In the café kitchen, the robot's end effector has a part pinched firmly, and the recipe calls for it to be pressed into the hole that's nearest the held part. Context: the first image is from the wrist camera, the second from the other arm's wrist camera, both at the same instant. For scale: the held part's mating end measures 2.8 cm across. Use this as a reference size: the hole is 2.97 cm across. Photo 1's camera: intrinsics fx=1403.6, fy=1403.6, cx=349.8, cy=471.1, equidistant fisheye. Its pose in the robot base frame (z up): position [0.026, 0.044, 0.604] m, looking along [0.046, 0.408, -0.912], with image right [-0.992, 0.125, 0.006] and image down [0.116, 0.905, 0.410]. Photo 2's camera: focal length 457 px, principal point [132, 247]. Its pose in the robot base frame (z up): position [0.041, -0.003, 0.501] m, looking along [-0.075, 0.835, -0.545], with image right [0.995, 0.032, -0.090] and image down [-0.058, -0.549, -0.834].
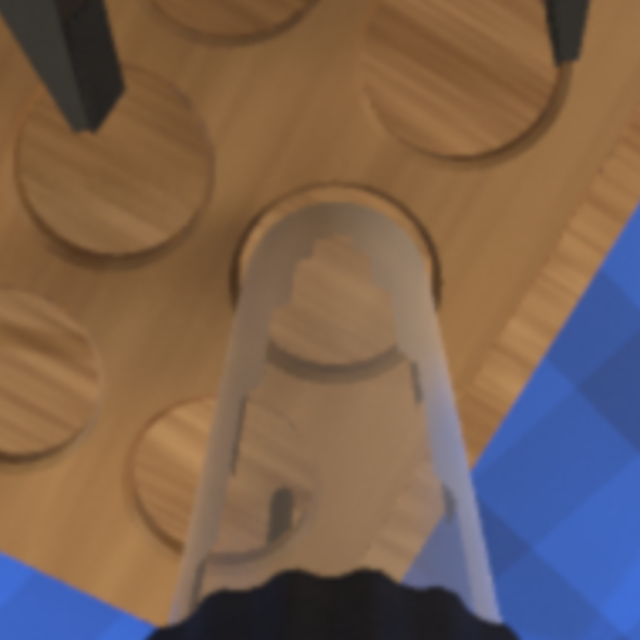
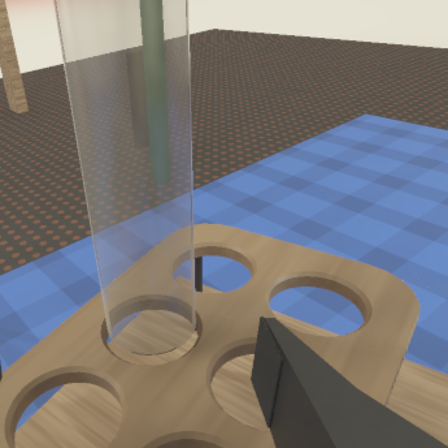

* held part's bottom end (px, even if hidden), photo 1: [335, 290]
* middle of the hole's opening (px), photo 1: [335, 284]
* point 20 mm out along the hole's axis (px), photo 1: [335, 326]
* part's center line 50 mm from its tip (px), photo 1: [335, 413]
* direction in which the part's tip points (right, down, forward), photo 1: [-0.01, -0.41, 0.91]
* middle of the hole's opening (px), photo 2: [151, 326]
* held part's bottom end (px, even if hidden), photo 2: [151, 324]
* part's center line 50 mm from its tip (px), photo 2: [137, 180]
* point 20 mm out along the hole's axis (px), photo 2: [146, 276]
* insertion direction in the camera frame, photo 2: [0.09, 0.83, 0.54]
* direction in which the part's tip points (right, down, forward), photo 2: [0.09, 0.83, 0.55]
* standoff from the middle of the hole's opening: 0 mm
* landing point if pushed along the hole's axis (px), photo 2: [151, 325]
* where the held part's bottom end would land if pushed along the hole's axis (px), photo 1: [335, 289]
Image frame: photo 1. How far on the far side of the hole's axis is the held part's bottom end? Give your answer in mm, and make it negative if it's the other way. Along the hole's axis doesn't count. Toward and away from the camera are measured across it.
1
